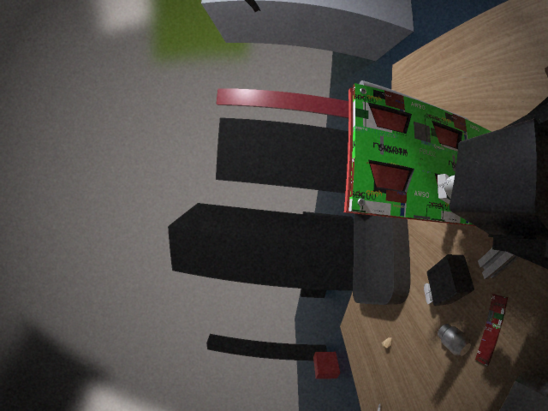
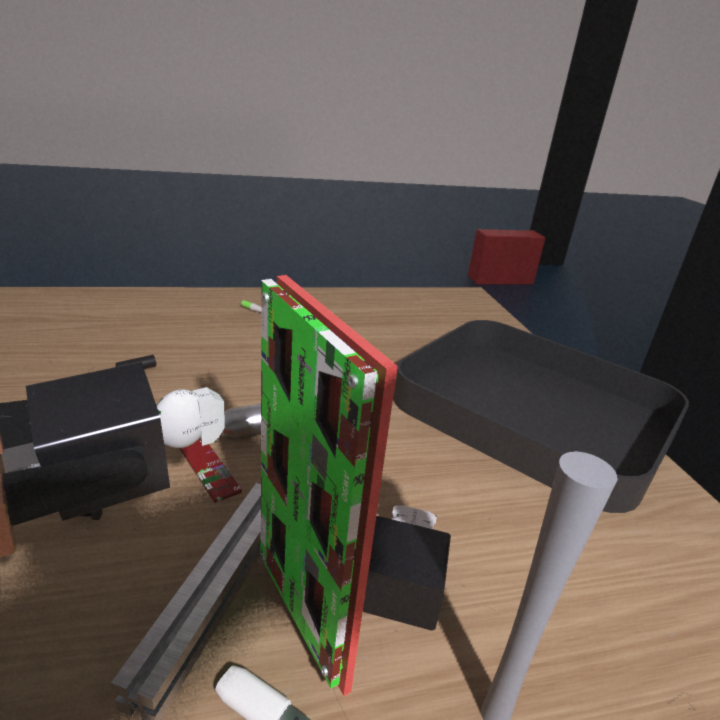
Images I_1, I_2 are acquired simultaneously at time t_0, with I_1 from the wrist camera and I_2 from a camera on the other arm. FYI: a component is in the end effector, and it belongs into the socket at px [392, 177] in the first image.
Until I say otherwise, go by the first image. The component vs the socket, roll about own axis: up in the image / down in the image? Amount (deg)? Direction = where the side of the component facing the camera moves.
13.2 degrees up

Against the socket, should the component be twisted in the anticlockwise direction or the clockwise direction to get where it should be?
anticlockwise

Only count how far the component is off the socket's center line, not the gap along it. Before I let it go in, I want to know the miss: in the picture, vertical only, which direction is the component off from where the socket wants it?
Down

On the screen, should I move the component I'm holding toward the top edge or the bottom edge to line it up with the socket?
top

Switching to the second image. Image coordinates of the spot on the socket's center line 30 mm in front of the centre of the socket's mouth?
(209, 373)

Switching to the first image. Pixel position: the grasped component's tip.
(445, 194)

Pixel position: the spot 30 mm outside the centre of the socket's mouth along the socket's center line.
(421, 168)

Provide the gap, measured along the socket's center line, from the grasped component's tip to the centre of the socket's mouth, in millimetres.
22.9

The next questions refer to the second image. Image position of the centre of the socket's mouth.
(282, 358)

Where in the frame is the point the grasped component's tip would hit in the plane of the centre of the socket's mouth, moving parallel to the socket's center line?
(272, 397)

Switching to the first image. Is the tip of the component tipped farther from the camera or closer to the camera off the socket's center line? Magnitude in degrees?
2.6 degrees closer

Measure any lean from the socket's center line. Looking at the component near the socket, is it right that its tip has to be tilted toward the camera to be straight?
No

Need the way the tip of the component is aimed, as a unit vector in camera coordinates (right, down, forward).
[-0.05, 0.00, 1.00]

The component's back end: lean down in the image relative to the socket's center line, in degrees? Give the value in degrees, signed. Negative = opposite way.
2.7

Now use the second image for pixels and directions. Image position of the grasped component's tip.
(221, 409)

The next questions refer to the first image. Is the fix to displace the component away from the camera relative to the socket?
No

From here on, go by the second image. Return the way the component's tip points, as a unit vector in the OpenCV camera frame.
[0.87, -0.22, 0.44]

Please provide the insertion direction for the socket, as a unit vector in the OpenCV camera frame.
[0.85, -0.18, 0.49]

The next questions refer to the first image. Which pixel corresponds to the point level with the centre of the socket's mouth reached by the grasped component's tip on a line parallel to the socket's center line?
(422, 197)

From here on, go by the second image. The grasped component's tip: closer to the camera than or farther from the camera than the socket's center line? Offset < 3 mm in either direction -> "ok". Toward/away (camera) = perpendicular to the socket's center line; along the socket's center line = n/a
farther

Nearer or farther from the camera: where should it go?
nearer
